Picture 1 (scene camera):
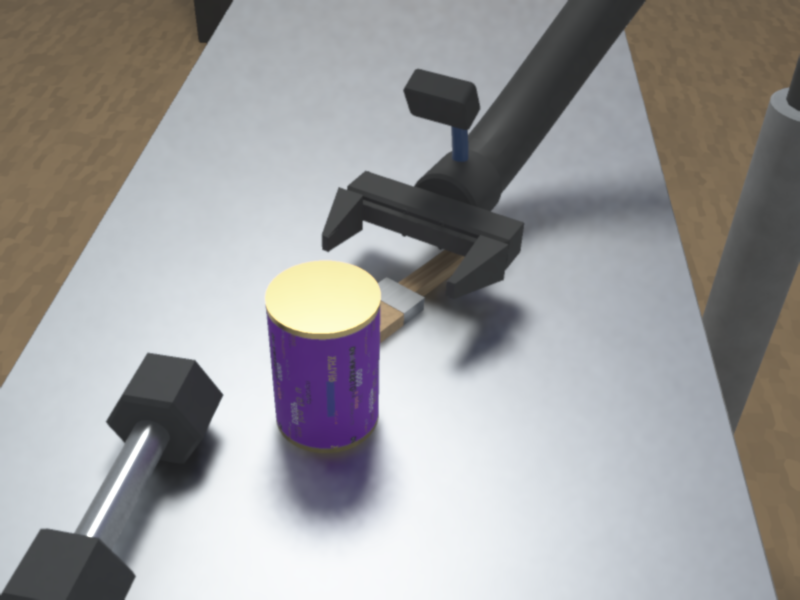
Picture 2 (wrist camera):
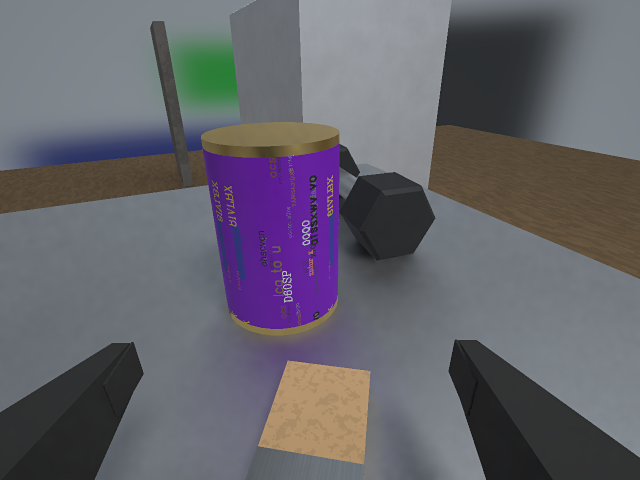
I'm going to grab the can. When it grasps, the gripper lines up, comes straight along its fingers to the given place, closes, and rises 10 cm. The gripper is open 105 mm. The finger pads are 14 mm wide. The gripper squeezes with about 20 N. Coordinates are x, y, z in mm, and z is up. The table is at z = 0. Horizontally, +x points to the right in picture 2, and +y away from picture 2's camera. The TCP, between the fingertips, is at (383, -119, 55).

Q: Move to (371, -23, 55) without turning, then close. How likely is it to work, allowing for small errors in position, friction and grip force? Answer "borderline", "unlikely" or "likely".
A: borderline

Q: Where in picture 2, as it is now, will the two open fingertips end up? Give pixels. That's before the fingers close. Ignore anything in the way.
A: (194, 234) and (375, 232)
